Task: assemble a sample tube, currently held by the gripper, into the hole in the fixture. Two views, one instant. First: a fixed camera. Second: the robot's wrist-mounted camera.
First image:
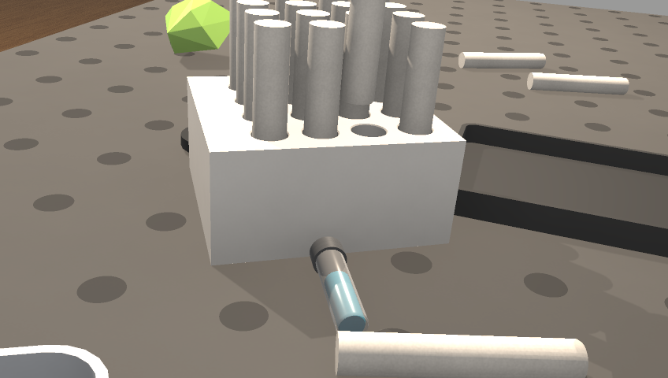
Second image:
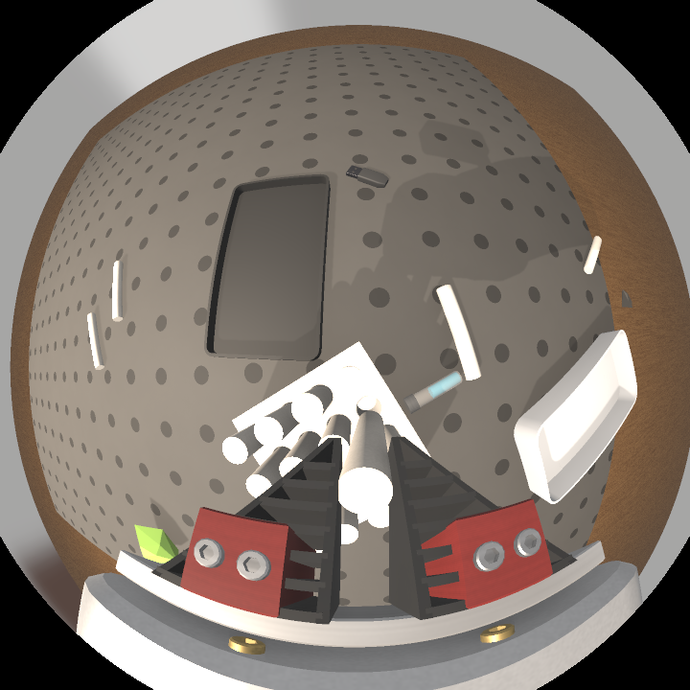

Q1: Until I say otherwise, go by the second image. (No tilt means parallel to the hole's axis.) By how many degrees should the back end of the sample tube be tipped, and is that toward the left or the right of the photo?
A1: 5°, toward the right.
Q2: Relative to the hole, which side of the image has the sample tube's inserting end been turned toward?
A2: Right
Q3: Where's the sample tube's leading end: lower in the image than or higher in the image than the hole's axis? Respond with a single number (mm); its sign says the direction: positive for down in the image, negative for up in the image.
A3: 5.4
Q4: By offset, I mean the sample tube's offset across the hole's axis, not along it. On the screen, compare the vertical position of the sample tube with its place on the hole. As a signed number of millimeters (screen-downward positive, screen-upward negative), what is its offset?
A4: +5.4 mm
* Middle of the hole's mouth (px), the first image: x=368, y=130
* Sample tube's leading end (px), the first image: x=357, y=101
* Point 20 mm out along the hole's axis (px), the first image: x=374, y=77
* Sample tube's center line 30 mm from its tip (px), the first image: x=366, y=17
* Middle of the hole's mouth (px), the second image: x=369, y=408
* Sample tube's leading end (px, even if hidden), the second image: x=370, y=422
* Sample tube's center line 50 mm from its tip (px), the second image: x=367, y=458
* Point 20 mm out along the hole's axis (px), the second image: x=372, y=415
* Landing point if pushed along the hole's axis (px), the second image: x=369, y=418
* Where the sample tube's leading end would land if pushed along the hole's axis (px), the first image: x=354, y=127
